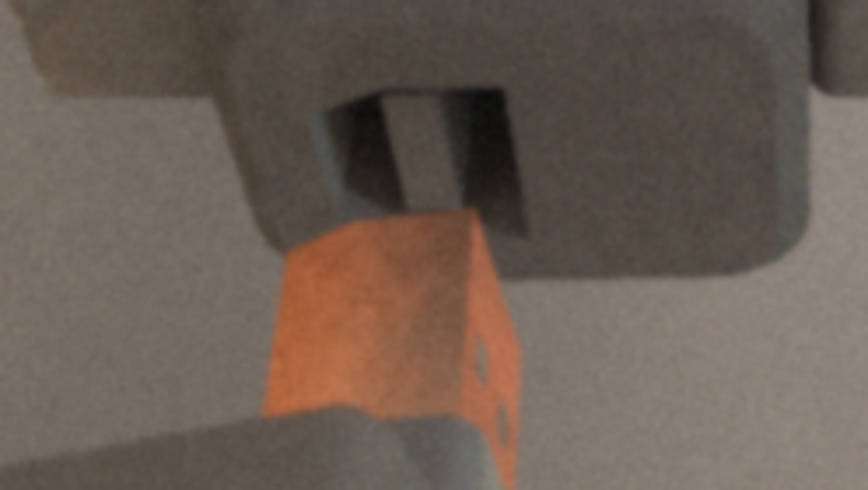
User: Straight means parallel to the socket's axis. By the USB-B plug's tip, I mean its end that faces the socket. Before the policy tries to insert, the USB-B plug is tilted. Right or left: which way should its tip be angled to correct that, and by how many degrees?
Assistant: Right, 2 degrees

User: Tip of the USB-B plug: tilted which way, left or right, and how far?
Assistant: 2° to the left

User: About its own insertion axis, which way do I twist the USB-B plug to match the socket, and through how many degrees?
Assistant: Clockwise, through 5 degrees.

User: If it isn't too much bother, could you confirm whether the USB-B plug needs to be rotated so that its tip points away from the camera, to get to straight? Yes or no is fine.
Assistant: No

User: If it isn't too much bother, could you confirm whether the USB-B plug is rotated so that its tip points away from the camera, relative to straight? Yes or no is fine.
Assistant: Yes
